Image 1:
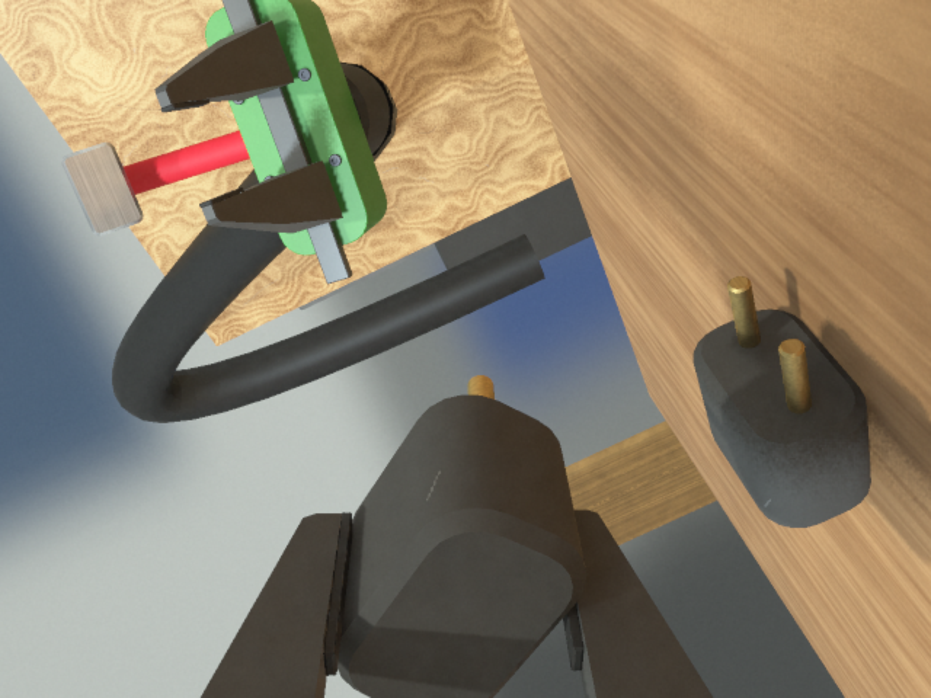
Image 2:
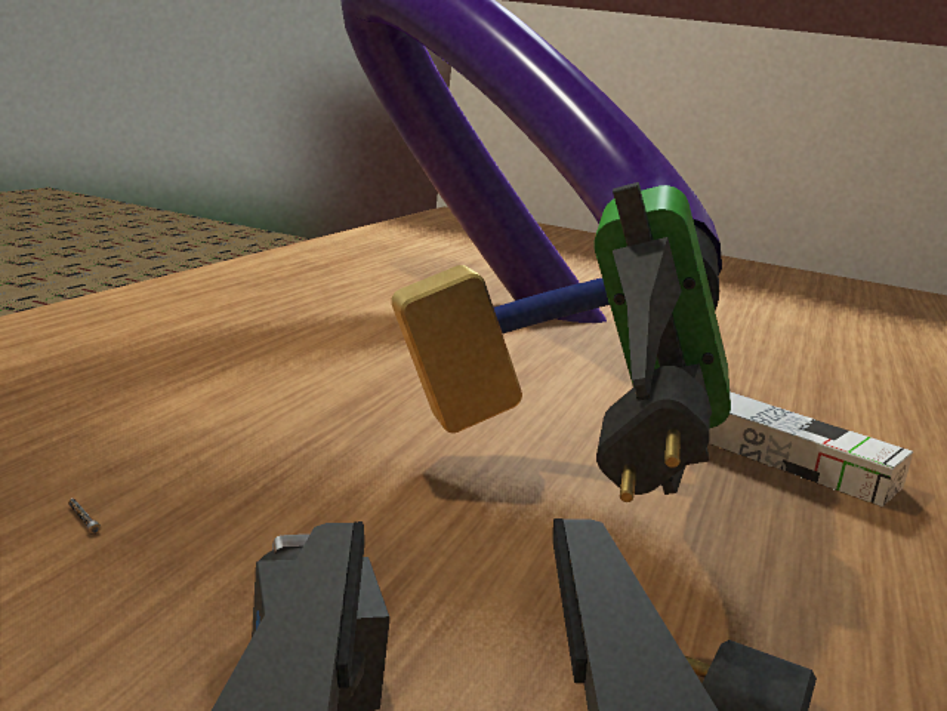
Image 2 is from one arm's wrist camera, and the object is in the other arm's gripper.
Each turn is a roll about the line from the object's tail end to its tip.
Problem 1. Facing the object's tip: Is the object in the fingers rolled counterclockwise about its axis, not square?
yes
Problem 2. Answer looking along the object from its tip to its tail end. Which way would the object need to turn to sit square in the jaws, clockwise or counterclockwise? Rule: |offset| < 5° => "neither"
clockwise
